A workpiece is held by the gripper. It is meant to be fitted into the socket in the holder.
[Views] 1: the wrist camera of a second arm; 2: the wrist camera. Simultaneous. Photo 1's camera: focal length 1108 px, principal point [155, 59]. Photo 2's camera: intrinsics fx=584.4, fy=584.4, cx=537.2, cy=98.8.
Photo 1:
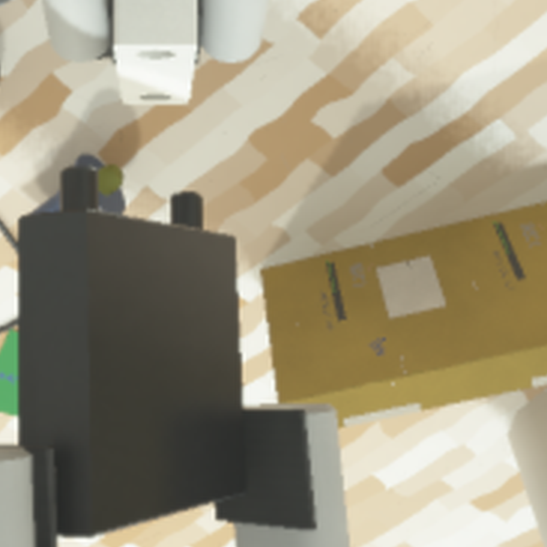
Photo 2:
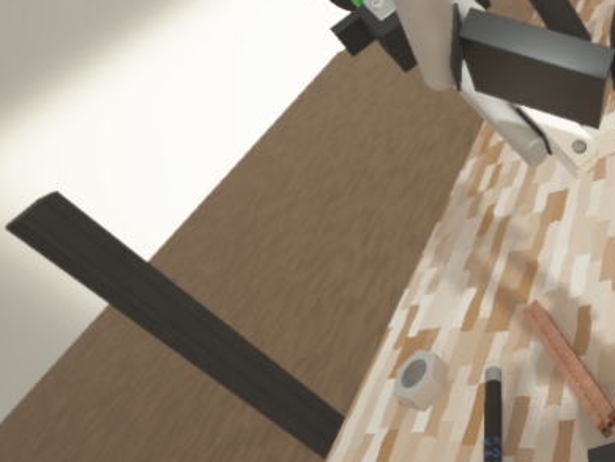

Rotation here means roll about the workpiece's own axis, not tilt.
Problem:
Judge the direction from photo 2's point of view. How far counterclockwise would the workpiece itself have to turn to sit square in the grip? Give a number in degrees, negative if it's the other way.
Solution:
20
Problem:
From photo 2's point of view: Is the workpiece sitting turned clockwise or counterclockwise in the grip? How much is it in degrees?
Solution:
Clockwise, 20 degrees
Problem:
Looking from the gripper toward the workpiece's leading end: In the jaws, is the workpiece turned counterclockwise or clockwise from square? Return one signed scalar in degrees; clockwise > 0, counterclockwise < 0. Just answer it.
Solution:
20
